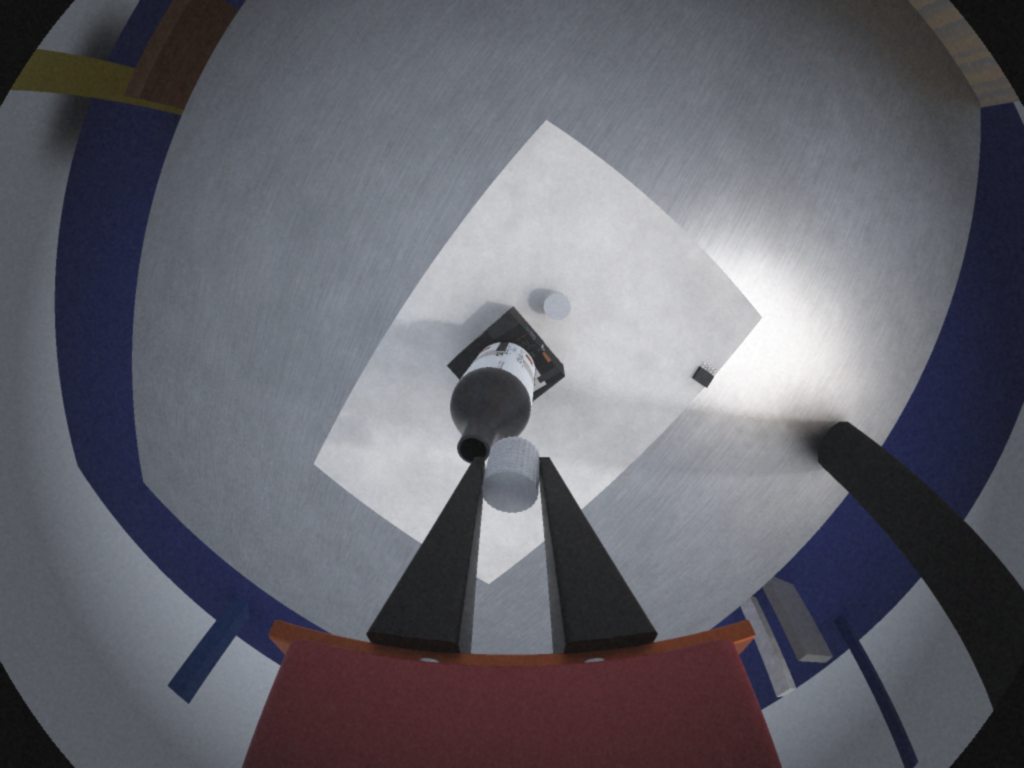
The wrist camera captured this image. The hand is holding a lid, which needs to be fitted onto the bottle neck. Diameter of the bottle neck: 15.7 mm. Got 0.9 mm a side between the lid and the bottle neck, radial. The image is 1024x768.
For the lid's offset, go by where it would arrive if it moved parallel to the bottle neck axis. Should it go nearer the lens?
No
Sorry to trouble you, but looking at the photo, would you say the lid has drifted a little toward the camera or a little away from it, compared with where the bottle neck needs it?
toward
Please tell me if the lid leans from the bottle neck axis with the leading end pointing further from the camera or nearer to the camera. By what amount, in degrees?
nearer, 6 degrees
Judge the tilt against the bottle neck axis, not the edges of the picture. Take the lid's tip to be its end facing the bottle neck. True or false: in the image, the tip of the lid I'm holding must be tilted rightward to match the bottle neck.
True
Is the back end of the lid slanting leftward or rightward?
It slants rightward.
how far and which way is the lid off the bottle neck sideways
19 mm right
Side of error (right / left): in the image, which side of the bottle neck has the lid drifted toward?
Right
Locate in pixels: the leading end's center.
[514, 457]
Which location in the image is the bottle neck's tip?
[473, 450]
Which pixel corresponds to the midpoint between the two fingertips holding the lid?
[512, 464]
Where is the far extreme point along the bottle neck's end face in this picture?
[469, 463]
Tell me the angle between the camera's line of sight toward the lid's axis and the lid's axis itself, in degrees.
37 degrees
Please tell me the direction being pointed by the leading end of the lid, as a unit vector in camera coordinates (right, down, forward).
[0.09, -0.42, 0.90]
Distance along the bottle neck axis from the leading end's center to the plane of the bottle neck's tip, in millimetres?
10 mm
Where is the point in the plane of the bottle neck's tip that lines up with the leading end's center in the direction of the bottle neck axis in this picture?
[516, 446]
